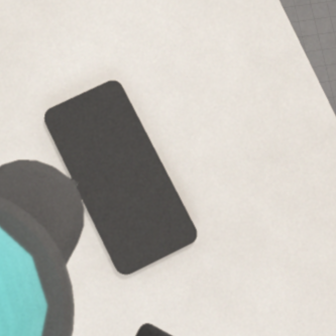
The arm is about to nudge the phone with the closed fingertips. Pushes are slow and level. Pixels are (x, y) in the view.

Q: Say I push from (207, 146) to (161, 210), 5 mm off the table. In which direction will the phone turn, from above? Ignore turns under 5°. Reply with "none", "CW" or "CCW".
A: CW
